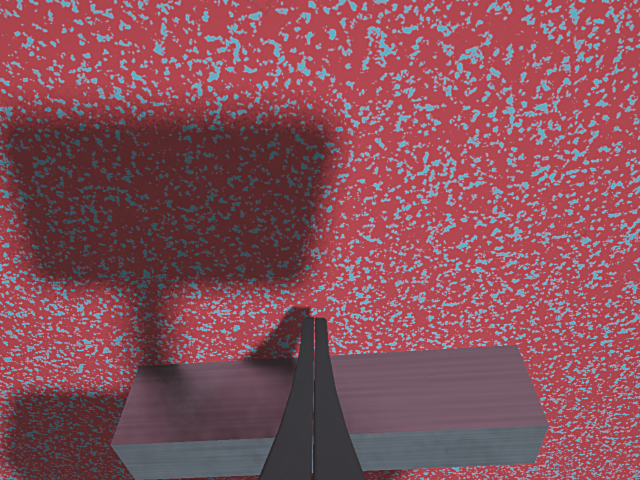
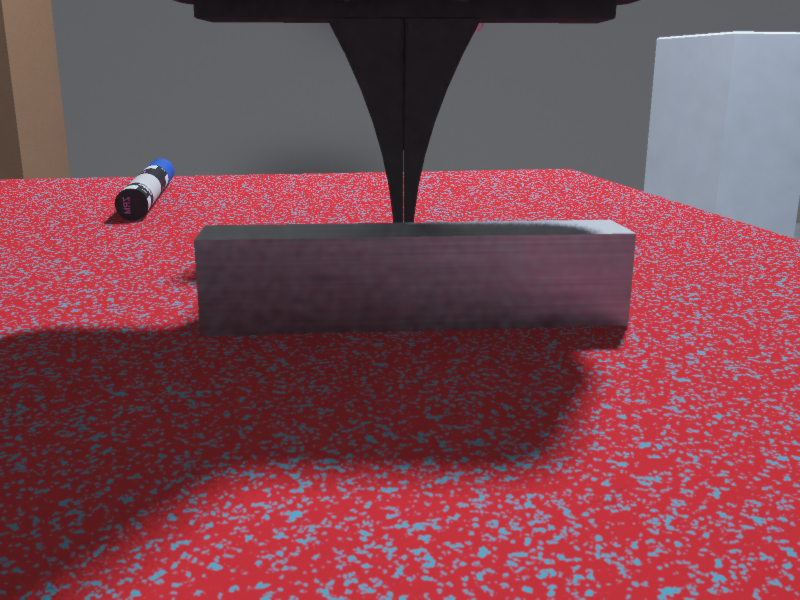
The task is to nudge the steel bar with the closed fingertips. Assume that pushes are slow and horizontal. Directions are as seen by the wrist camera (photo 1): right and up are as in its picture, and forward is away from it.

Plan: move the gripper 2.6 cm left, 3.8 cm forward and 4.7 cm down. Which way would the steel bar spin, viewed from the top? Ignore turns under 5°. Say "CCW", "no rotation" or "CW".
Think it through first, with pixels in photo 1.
The push goes from [314, 322] to [240, 438].
In photo 1, it goes mostly down.
The center of mass is at [326, 412].
The push's line passes left of the center of mass.
Pushing down, left of the center of mass, turns it counterclockwise.
Answer: CCW
